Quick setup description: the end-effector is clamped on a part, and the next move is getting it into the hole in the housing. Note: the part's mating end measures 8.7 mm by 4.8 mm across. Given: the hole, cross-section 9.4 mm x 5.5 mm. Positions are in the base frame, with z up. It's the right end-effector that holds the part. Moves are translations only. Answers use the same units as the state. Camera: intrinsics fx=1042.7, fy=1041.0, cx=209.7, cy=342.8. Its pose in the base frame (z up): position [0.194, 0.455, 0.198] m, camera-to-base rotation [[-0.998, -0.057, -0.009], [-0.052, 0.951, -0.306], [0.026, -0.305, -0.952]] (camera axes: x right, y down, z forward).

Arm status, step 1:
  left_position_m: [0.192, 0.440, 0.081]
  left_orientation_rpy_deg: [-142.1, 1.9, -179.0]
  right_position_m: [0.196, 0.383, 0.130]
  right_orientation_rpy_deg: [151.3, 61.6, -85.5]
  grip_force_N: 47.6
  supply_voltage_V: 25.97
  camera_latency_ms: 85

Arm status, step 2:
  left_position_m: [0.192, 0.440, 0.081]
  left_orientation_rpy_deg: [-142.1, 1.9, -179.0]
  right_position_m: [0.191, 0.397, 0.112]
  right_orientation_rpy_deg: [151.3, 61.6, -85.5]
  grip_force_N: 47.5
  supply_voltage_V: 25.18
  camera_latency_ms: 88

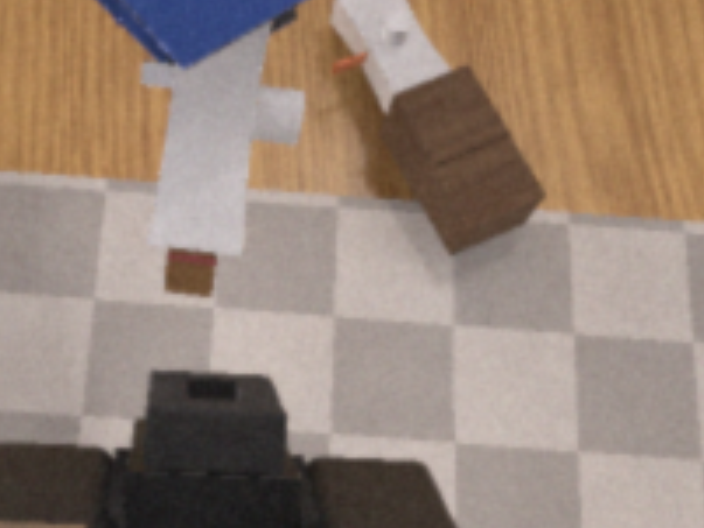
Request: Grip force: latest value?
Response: 47.5 N
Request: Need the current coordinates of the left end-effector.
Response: [0.192, 0.440, 0.081]
